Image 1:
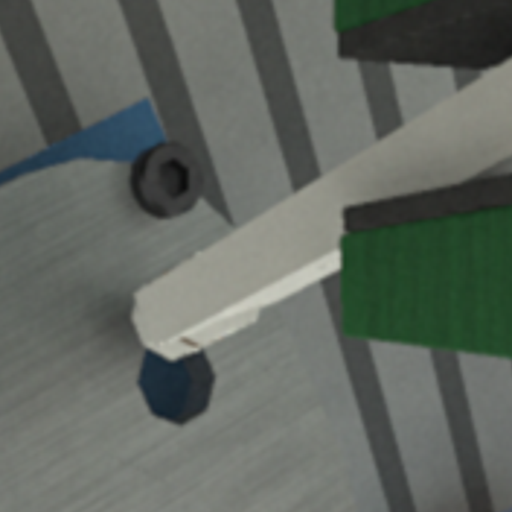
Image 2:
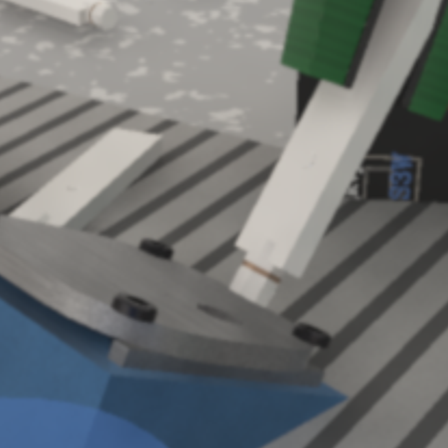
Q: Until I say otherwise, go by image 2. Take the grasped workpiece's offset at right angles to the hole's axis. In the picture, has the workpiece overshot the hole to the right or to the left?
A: It has overshot to the right.

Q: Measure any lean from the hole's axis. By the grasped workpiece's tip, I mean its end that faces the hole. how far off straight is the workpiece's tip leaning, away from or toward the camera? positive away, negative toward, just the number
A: -8°

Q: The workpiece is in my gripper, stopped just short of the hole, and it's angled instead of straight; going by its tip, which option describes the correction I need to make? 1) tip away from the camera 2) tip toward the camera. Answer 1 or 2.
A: 1

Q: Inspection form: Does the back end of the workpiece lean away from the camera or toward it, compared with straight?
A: The back end leans 8° away from the camera.

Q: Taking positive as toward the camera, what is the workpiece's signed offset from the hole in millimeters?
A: -4.2 mm

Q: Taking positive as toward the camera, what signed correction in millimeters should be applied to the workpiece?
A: +4.2 mm

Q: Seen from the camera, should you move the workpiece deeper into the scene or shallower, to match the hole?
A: Shallower

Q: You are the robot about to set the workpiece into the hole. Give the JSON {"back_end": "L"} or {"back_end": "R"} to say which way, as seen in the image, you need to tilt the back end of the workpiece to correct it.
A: {"back_end": "L"}

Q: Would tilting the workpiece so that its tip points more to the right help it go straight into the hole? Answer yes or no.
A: yes
